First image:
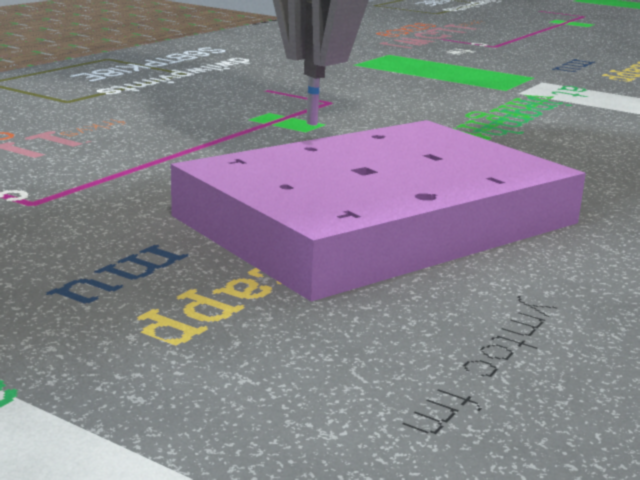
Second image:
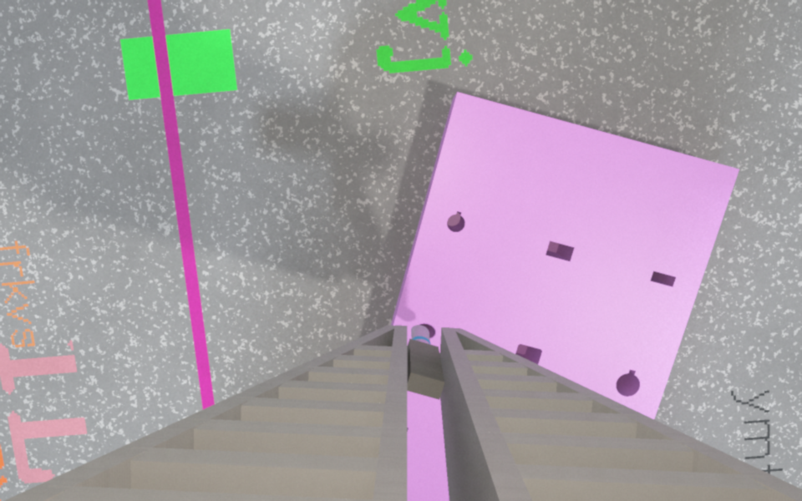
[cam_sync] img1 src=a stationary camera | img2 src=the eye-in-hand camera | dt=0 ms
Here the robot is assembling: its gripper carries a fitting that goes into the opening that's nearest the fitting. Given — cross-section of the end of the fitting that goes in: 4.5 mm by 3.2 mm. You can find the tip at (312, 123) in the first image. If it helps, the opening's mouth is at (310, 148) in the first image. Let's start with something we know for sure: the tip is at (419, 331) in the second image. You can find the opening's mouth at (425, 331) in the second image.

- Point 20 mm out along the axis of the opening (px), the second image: (427, 354)
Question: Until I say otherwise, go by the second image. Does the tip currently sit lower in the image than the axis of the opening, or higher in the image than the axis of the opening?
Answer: Higher
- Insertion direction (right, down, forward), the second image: [0.01, -0.14, 0.99]
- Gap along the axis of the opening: 7.6 mm
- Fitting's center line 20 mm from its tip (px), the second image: (422, 356)
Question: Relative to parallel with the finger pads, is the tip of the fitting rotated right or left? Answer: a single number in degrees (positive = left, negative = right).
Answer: 0.6
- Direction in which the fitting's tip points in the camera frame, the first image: [-0.05, 0.92, 0.38]
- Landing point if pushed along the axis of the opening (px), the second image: (419, 323)
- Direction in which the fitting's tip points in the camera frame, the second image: [0.00, -0.14, 0.99]
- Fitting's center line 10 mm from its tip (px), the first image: (313, 93)
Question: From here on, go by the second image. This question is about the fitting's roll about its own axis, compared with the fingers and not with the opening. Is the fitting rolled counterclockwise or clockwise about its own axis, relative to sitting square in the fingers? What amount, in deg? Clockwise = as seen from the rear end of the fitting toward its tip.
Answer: 13.8° clockwise
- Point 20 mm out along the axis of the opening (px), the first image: (313, 87)
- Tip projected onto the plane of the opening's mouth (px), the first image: (311, 146)
